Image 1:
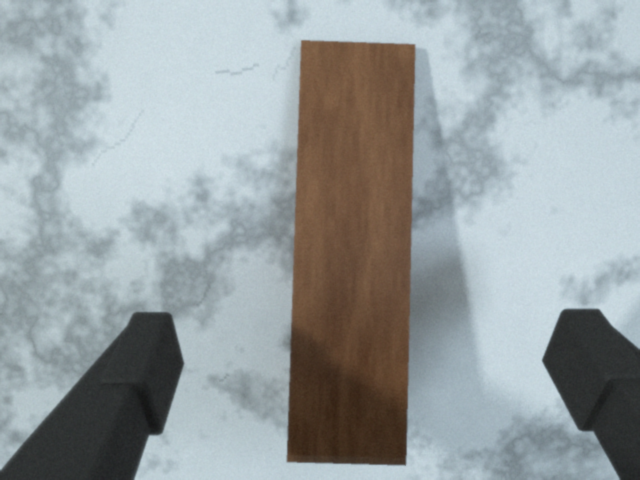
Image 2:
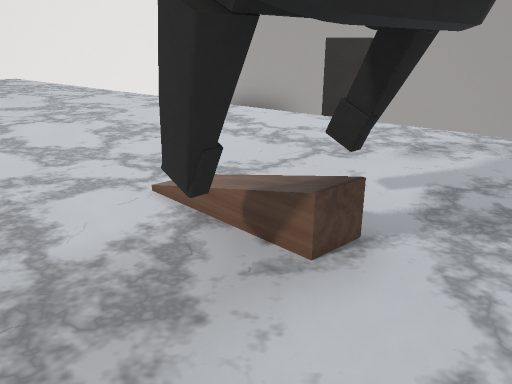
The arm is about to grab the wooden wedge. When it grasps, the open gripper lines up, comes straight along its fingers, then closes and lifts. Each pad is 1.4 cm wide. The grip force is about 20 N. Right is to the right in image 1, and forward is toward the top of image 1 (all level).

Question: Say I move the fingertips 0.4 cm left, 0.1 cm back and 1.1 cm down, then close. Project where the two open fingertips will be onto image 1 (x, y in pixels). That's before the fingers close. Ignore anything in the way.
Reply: (176, 327) and (510, 324)

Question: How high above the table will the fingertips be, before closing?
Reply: 1.6 cm

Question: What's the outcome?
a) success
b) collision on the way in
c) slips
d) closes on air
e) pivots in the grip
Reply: a

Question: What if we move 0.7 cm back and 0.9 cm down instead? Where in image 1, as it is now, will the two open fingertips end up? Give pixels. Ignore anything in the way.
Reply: (191, 350) and (528, 347)
